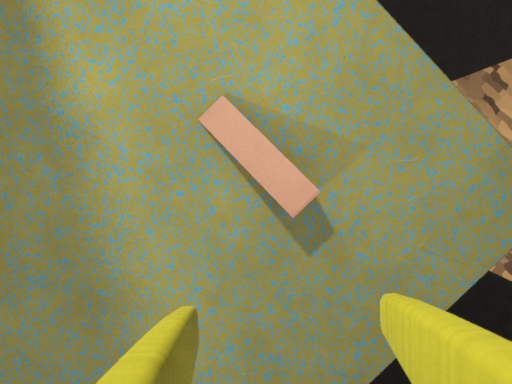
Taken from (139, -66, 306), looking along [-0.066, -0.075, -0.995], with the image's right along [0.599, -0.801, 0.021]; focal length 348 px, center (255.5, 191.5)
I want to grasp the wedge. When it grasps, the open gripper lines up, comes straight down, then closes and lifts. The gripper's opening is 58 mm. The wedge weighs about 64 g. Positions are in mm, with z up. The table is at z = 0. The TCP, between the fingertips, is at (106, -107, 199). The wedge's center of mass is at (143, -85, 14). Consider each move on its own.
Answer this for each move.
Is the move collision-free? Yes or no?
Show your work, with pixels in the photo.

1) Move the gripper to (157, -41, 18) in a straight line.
Path of the gripper's tip: (289, 319) to (236, 121)
Height above the table: 199 mm to 18 mm
Nothing is in the way.
Answer: Yes

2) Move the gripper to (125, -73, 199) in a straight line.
Path of the gripper's tip: (289, 319) to (240, 208)
Height above the table: 199 mm to 199 mm
Nothing is in the way.
Answer: Yes
